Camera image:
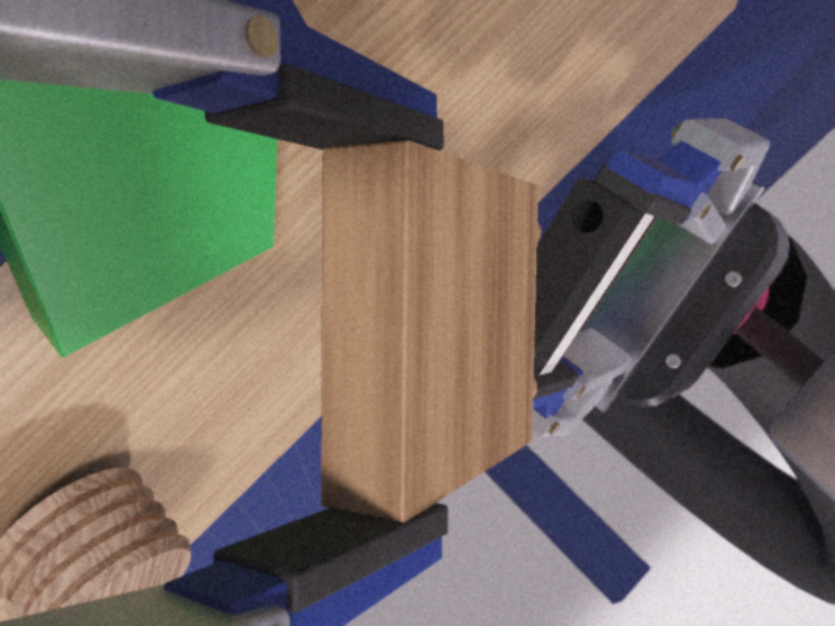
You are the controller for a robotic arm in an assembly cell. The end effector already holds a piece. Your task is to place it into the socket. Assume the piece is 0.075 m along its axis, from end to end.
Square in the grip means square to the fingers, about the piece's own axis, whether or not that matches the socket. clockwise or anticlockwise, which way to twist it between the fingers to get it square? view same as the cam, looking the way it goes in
anticlockwise
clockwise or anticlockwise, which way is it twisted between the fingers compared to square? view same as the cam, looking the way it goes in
clockwise
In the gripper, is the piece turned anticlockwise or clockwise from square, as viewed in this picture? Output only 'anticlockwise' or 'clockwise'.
clockwise
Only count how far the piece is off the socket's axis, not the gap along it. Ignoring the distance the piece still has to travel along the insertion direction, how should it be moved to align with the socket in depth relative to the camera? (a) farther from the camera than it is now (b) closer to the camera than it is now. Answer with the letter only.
b
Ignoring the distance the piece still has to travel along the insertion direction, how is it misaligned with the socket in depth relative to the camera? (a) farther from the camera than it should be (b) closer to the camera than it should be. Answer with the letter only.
a
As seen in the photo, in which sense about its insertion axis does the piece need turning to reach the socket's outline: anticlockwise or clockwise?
clockwise
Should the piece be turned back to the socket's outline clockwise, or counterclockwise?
clockwise
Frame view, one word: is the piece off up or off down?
down
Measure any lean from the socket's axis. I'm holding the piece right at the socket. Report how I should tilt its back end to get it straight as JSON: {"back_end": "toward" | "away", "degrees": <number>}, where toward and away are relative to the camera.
{"back_end": "away", "degrees": 5}
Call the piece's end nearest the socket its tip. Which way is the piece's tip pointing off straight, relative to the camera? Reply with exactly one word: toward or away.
away
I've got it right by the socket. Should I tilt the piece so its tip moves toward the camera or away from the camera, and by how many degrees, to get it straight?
Tip toward the camera, 5°
